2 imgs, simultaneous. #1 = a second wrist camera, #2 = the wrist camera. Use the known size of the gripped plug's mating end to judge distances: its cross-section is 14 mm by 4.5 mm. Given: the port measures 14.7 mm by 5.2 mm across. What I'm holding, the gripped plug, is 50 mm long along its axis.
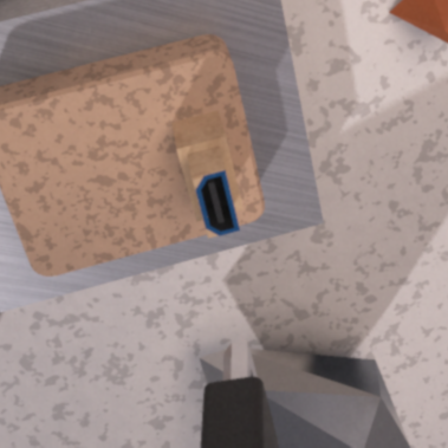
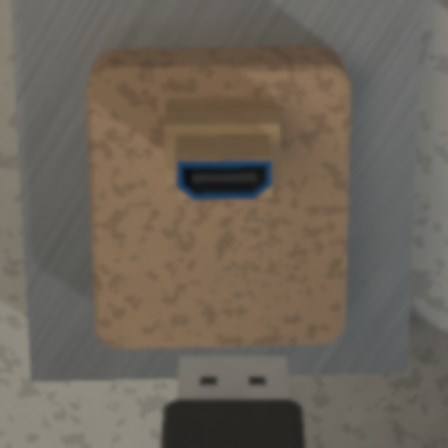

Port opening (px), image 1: (216, 205)
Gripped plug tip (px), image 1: (242, 371)
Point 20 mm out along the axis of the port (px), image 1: (230, 263)
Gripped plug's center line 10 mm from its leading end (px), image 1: (242, 420)
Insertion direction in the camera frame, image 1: [-0.17, -0.39, 0.91]
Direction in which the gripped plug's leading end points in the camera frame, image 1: [0.00, -0.39, 0.92]
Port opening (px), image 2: (224, 180)
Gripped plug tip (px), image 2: (232, 367)
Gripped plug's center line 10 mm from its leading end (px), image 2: (232, 431)
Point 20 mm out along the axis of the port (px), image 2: (227, 241)
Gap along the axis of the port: 47.1 mm
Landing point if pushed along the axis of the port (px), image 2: (223, 191)
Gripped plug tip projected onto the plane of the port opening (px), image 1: (207, 207)
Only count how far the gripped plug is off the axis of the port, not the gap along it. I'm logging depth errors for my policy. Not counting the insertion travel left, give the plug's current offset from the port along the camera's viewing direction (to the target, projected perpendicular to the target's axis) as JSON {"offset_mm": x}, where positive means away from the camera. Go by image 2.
{"offset_mm": 2.2}
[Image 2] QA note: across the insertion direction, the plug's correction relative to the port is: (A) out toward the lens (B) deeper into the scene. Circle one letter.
A
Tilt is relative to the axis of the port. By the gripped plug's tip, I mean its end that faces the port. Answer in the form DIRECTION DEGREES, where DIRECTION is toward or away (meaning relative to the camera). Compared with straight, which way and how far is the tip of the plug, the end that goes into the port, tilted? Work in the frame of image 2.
toward 10
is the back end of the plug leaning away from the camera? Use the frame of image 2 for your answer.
yes
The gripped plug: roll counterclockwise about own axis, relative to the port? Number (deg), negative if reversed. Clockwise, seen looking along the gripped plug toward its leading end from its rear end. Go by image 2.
0
